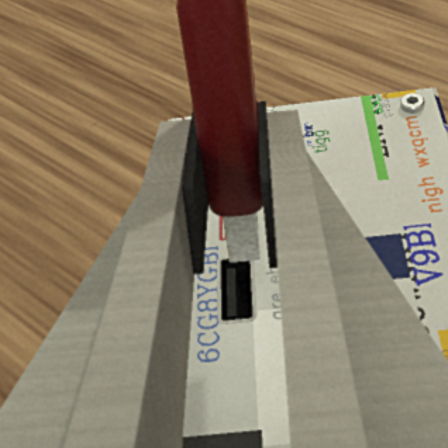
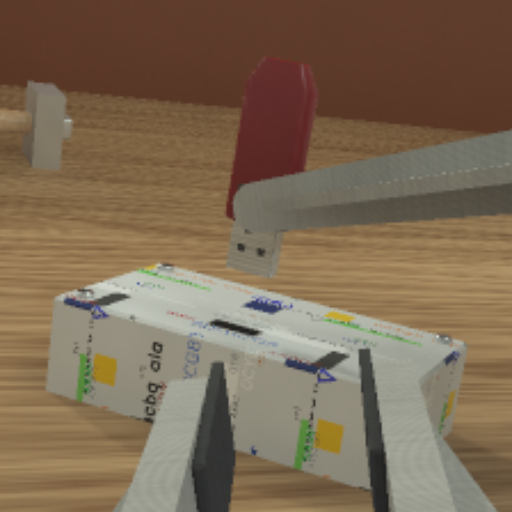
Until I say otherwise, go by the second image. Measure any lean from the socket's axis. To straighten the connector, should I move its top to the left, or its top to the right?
Top to the left

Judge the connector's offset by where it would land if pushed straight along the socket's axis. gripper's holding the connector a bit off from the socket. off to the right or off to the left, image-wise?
to the right

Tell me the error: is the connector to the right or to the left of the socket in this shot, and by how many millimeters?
To the right, 2.0 millimeters

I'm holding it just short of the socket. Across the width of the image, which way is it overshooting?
To the right.

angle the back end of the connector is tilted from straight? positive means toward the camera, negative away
-2°

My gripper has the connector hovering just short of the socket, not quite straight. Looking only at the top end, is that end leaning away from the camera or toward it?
Away from the camera.

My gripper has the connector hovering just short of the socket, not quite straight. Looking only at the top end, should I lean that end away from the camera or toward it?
Toward the camera.

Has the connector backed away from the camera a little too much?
Yes
